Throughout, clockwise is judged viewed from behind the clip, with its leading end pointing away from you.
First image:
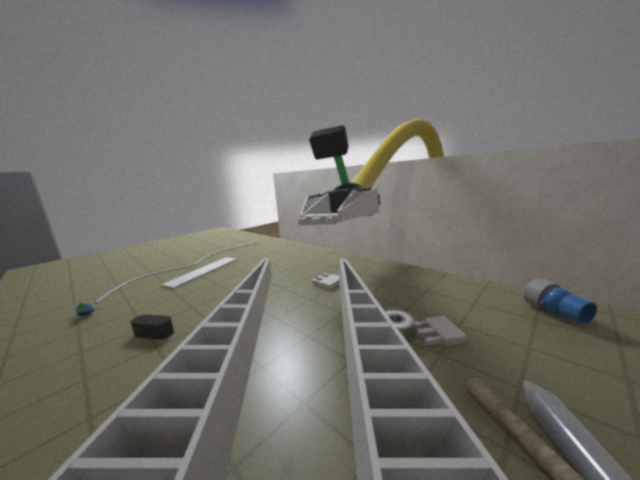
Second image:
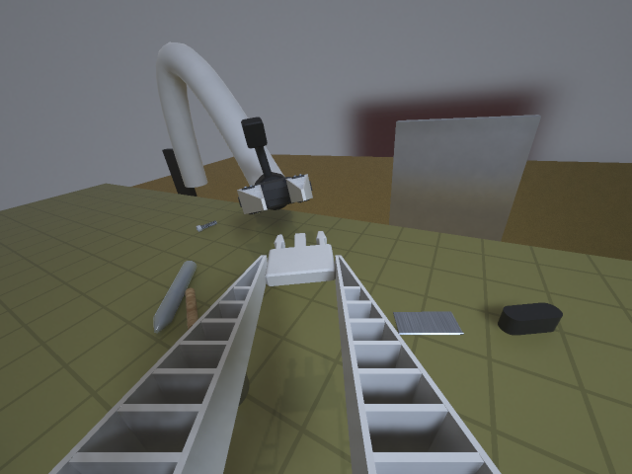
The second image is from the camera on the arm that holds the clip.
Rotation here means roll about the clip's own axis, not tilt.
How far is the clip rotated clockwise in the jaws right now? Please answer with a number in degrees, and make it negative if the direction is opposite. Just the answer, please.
-4
